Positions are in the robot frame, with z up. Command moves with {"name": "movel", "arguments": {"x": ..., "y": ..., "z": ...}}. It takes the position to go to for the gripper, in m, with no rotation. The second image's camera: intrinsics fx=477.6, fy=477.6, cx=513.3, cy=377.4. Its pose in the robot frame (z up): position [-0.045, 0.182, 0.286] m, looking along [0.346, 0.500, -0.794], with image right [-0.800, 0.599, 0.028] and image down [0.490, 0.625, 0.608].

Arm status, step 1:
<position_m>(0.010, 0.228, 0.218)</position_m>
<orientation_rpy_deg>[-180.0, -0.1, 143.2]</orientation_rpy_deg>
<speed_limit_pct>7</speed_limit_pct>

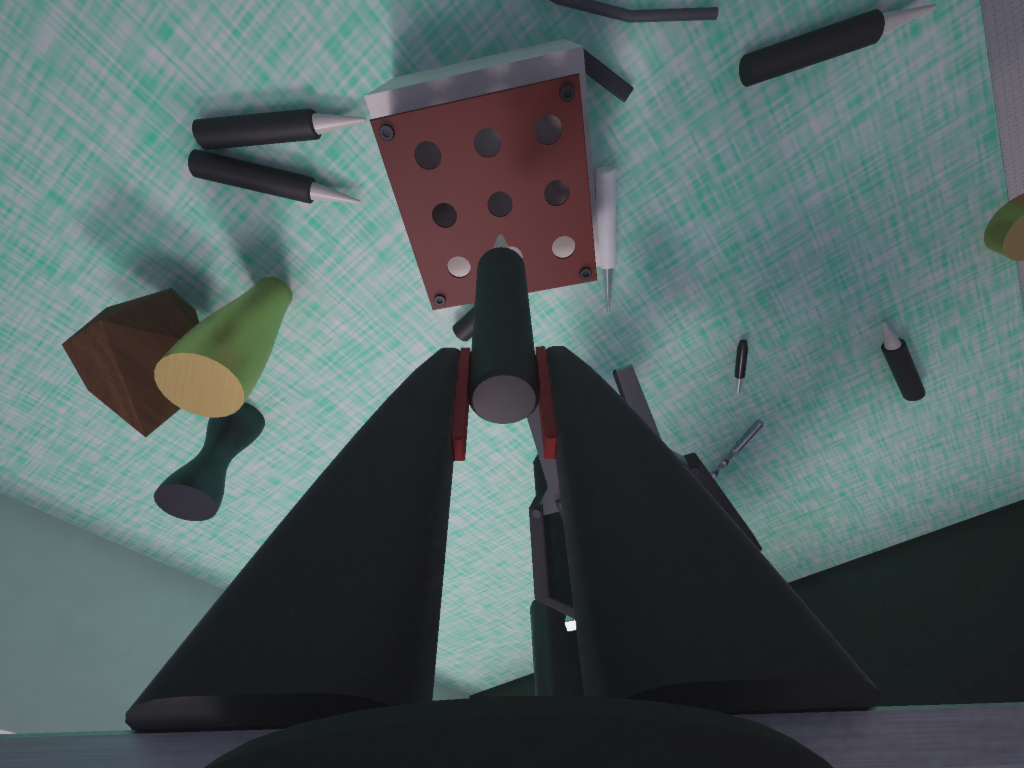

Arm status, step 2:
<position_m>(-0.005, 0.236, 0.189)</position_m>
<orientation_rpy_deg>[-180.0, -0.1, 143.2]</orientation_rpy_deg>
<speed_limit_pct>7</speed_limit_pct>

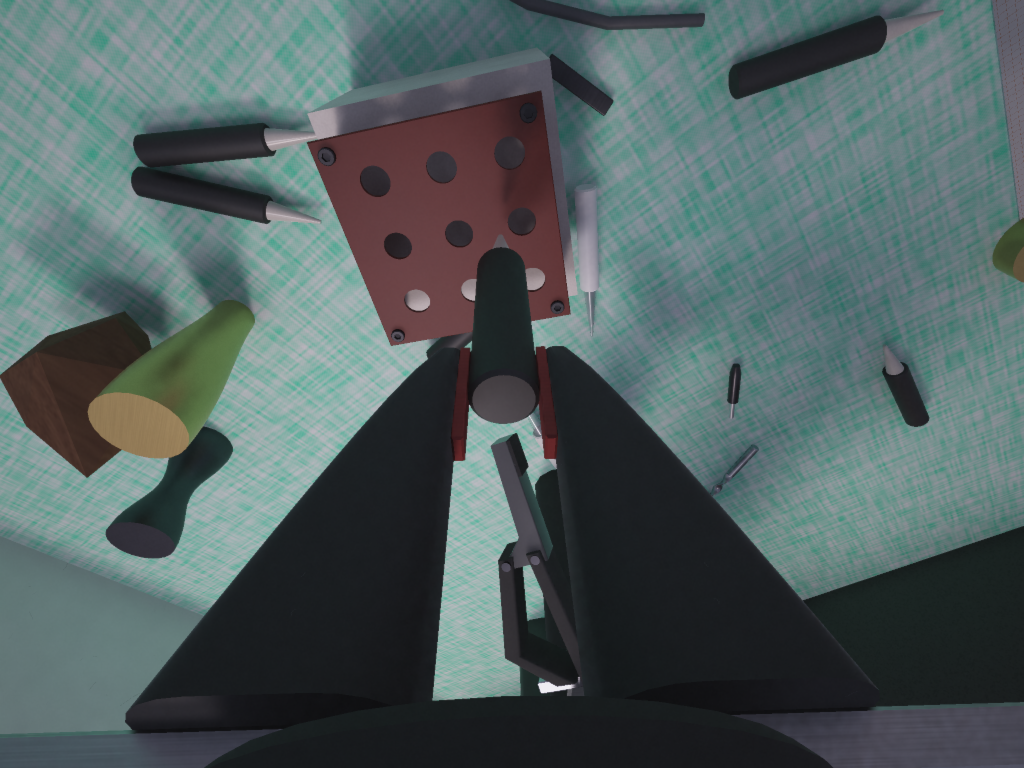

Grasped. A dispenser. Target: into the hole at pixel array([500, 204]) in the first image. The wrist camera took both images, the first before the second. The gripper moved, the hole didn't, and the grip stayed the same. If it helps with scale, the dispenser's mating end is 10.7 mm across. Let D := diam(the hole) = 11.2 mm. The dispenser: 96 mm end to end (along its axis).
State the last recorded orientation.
[-180.0, -0.1, 143.2]
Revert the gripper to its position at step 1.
{"name": "movel", "arguments": {"x": 0.010, "y": 0.228, "z": 0.218}}
